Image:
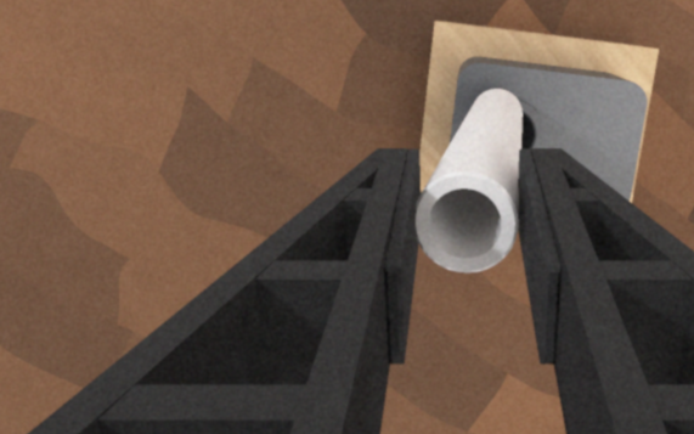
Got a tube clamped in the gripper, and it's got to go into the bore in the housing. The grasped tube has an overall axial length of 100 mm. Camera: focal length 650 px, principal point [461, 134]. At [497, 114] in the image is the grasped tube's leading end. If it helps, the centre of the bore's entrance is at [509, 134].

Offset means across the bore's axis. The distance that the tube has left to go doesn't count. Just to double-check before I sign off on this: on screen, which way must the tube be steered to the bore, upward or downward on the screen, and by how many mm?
Downward, 6.8 mm
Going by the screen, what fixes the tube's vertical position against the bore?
Bring it lower
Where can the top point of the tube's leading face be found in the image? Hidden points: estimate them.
[497, 88]
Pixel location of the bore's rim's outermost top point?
[510, 109]
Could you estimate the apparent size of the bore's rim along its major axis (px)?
50 px
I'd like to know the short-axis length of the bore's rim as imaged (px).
49 px
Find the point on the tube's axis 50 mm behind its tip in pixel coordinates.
[486, 149]
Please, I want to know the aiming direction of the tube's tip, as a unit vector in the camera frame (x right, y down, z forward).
[0.10, -0.18, 0.98]
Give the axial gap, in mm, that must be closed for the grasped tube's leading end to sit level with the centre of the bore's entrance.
Hard to tell when looking along the axis: about 1 to 22 mm. A side view would help.
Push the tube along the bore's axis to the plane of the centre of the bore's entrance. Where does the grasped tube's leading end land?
[496, 111]
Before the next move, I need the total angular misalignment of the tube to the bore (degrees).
5.5°
